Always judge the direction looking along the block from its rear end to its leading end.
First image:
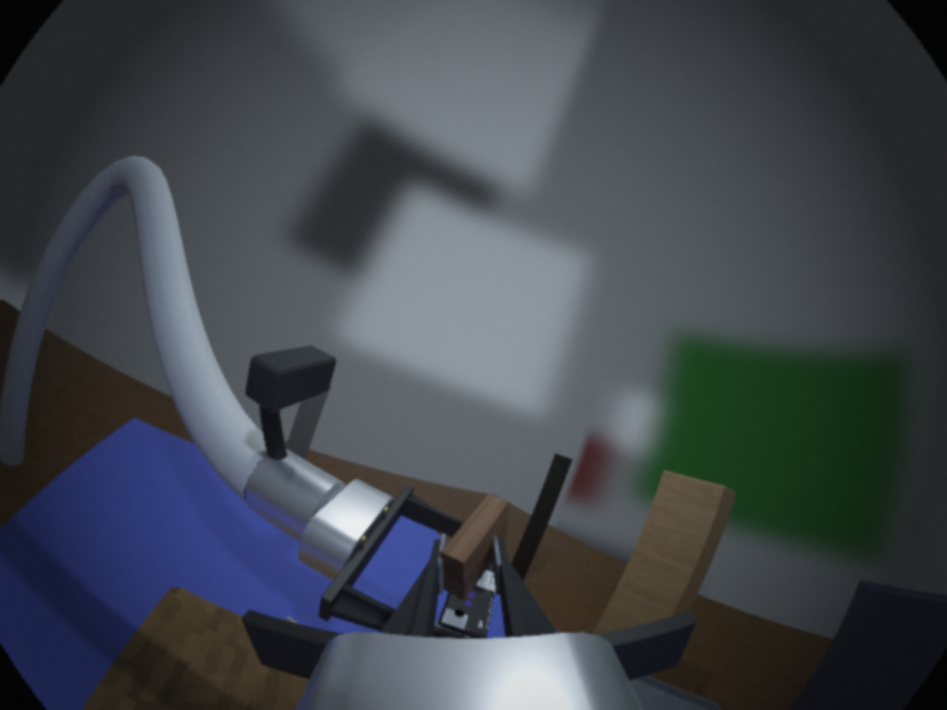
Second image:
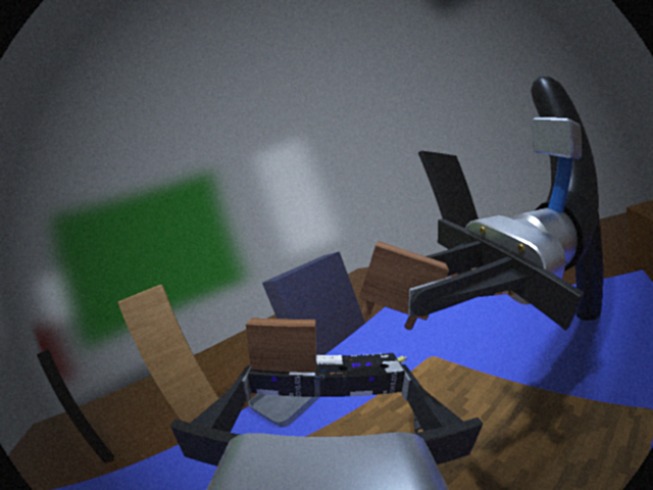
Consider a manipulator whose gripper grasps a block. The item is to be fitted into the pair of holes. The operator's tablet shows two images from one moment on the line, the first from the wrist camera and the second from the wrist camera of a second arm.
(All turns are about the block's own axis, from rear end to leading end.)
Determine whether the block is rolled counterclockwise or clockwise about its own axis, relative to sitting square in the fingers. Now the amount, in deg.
clockwise, 30 degrees
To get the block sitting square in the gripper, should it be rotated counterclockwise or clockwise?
counterclockwise
